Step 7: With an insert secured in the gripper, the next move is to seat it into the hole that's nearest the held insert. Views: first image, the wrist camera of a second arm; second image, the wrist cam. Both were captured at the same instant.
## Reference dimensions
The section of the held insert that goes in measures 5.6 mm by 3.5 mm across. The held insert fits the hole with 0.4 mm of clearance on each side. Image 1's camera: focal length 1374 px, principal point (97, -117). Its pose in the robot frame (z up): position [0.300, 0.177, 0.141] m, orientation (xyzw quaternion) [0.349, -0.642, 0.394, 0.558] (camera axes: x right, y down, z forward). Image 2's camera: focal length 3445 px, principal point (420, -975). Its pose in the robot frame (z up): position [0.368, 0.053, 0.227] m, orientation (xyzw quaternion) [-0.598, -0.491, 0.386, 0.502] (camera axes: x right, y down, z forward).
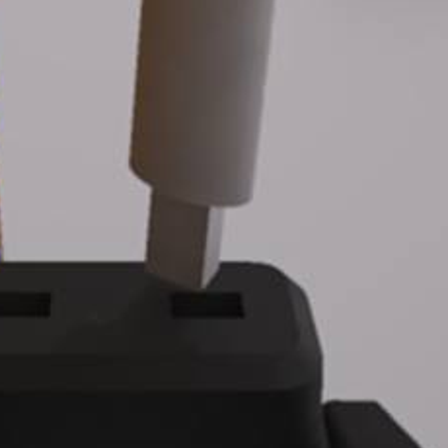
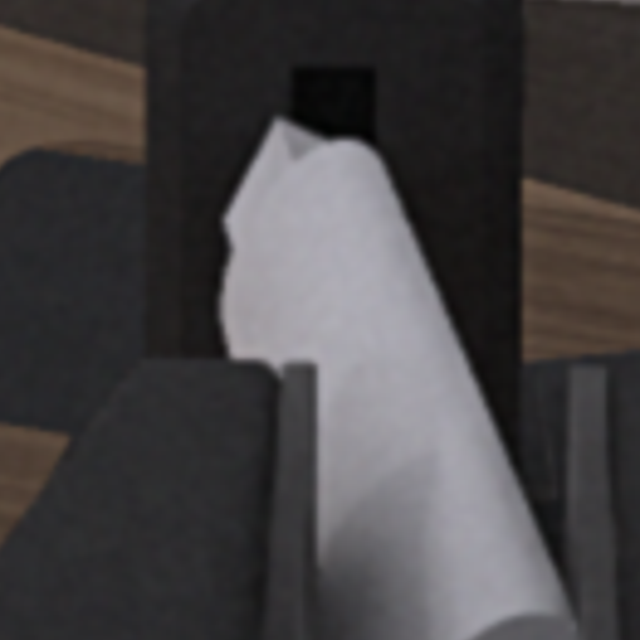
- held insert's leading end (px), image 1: (181, 271)
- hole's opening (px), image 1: (206, 304)
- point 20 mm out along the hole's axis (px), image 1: (209, 88)
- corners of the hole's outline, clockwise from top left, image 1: (169, 291), (241, 291), (245, 318), (171, 317)
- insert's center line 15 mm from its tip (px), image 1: (195, 126)
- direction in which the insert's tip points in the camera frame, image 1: [-0.06, 0.92, 0.38]
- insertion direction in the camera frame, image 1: [0.01, 0.97, 0.23]
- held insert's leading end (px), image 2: (281, 182)
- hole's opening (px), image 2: (332, 126)
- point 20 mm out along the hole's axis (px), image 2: (316, 304)
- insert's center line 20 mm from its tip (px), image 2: (334, 338)
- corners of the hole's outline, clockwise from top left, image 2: (289, 64), (376, 65), (375, 188), (289, 187)
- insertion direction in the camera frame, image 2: [0.01, -0.08, 1.00]
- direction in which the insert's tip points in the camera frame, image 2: [-0.15, -0.01, 0.99]
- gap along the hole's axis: 1.8 mm
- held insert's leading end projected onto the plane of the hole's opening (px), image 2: (283, 167)
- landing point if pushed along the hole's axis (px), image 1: (180, 290)
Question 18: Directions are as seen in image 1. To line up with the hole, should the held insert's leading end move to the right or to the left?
right
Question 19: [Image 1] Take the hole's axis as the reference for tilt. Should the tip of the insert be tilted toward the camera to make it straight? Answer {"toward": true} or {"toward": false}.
{"toward": true}
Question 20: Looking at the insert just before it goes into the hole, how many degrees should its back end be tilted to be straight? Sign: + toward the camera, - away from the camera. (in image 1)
-9°
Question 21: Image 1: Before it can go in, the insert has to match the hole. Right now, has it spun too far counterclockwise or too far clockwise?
clockwise
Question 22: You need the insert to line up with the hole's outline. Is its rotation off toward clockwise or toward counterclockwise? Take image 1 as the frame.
It's off toward clockwise.
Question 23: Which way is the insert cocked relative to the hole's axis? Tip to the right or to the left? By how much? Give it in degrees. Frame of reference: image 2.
9 degrees left
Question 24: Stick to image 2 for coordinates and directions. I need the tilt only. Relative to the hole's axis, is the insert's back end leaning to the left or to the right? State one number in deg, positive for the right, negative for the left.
9
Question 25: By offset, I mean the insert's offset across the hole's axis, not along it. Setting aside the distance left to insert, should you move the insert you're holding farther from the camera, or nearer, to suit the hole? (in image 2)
Nearer
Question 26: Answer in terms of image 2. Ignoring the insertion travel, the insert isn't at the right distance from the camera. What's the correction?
Bring it closer to the camera.
